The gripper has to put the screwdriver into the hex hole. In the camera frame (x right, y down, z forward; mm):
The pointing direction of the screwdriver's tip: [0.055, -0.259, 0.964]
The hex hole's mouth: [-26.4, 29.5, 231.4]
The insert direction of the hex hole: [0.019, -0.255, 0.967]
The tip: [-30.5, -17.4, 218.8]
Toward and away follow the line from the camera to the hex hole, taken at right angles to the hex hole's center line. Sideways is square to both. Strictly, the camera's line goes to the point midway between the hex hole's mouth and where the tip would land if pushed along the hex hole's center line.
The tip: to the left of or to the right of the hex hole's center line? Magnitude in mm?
Left, 25.8 mm

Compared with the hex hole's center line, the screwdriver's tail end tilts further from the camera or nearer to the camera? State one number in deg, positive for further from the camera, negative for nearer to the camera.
1

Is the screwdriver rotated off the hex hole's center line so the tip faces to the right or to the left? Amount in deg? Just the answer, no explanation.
Right, 2°

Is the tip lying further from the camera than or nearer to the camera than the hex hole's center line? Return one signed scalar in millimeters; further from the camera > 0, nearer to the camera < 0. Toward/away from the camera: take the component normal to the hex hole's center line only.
-41.4
